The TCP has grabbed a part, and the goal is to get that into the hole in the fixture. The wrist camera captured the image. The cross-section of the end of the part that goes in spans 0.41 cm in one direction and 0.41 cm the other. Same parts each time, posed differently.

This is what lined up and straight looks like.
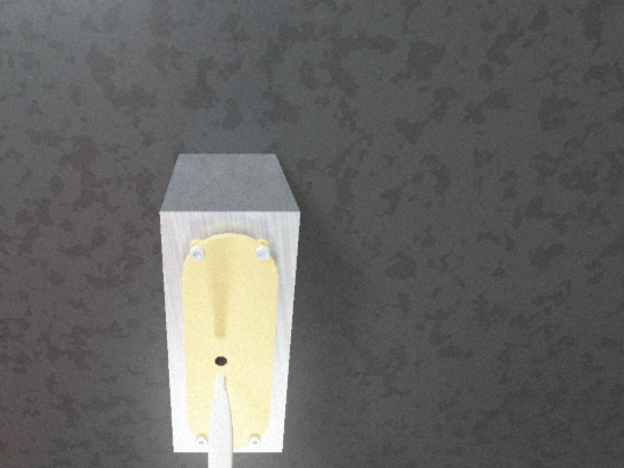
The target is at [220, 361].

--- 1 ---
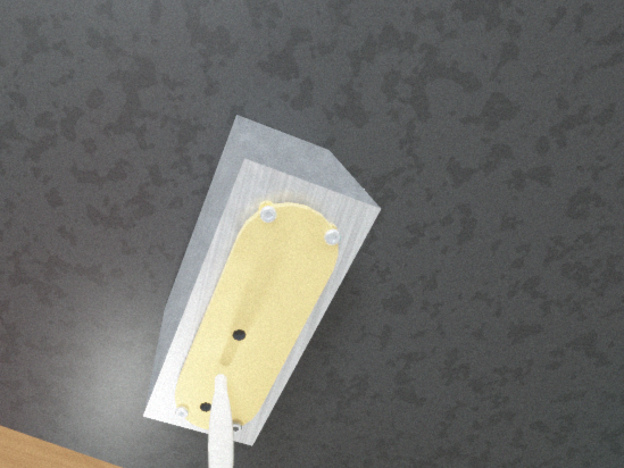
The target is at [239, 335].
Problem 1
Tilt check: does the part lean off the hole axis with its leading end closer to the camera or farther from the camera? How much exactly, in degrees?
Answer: 0°
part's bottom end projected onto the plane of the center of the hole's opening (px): [220, 371]

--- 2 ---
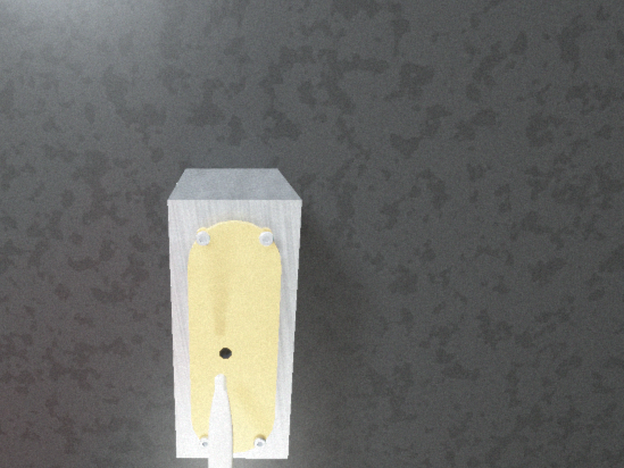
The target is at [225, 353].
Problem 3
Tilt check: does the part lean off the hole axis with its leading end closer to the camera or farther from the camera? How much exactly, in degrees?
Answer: closer, 7°
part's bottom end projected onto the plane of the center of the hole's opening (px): [221, 362]

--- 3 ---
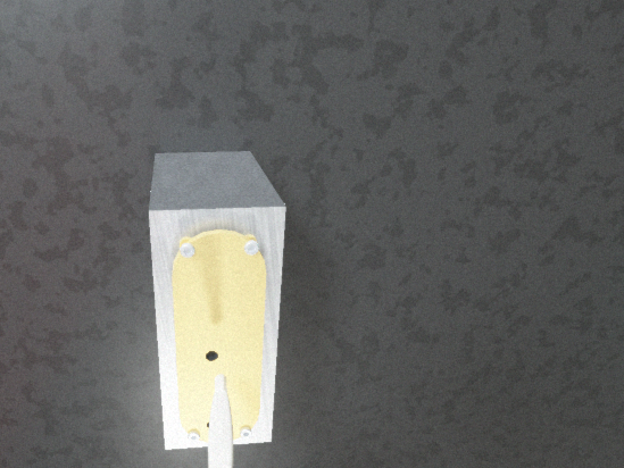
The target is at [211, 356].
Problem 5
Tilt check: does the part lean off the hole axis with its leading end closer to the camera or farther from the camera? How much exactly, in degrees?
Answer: farther, 1°
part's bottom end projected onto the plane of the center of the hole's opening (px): [217, 355]

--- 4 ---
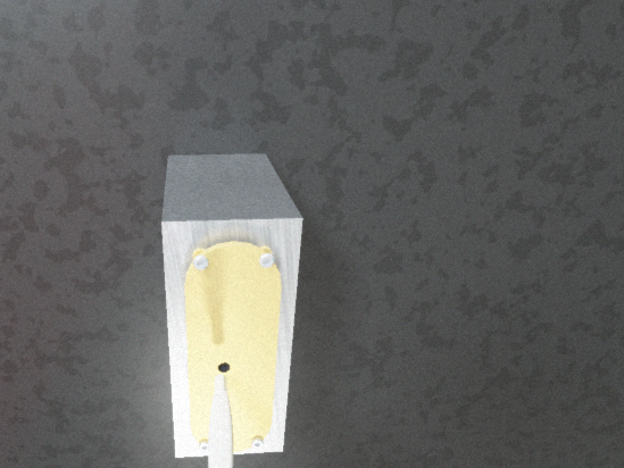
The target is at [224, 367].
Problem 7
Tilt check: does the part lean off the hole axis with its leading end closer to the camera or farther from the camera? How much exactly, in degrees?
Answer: farther, 2°
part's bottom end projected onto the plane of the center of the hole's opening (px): [219, 363]

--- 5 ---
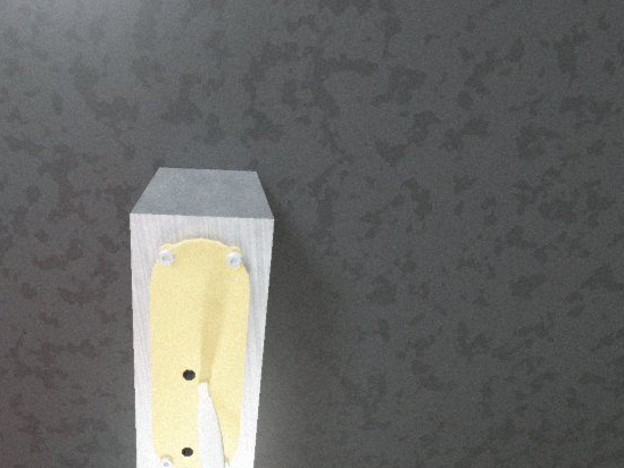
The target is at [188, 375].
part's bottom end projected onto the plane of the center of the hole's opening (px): [204, 385]

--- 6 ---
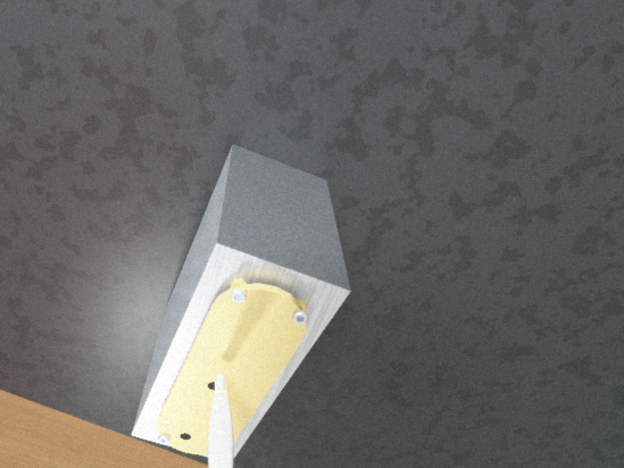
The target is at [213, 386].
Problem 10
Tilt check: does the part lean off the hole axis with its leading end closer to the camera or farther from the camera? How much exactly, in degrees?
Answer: farther, 10°
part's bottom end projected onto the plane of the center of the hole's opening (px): [222, 368]

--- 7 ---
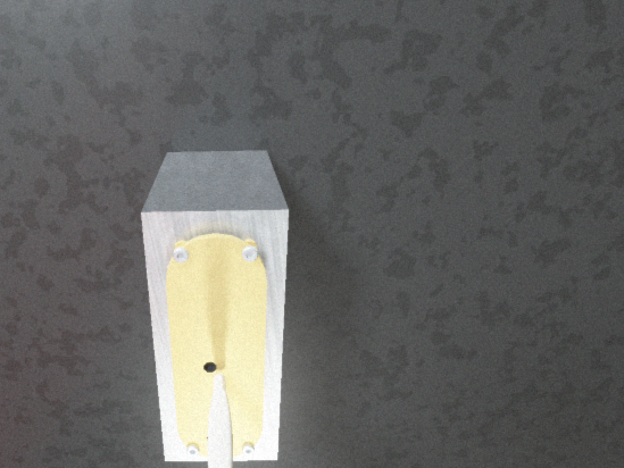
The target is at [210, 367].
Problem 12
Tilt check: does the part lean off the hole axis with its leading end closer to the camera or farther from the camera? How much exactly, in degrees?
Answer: 0°
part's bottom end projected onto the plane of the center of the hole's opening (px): [219, 373]
